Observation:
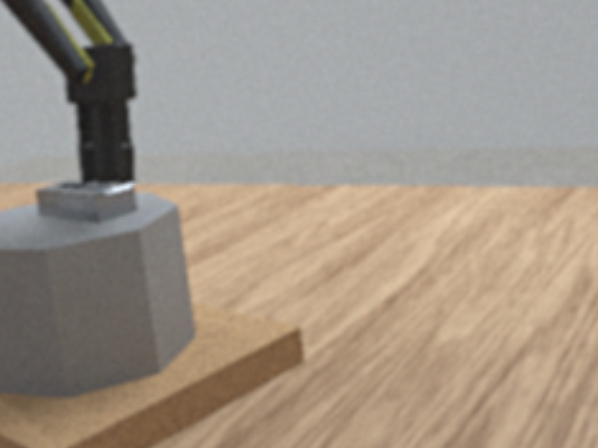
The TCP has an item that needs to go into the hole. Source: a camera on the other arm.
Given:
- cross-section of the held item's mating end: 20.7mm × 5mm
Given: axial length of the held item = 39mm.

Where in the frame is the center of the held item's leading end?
(107, 183)
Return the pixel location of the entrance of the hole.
(83, 186)
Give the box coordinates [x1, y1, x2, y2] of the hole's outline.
[53, 182, 114, 191]
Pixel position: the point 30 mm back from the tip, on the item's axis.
(99, 77)
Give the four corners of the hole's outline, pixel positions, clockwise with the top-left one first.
(53, 186), (69, 182), (114, 186), (97, 191)
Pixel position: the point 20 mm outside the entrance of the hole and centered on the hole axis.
(73, 120)
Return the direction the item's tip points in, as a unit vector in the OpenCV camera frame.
[0.08, 1.00, 0.00]
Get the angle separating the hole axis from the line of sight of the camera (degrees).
80°
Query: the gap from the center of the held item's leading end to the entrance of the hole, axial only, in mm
2 mm
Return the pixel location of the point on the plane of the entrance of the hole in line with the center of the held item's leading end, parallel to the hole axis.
(109, 191)
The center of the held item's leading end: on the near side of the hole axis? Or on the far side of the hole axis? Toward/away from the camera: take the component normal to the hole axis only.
Near side
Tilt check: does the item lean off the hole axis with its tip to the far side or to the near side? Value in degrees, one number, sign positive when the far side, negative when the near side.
-4
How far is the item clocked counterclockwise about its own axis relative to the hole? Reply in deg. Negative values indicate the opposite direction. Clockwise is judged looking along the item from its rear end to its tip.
0
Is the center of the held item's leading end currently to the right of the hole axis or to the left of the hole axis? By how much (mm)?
Right, 7 mm
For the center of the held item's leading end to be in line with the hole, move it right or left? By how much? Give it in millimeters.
Left, 7 mm
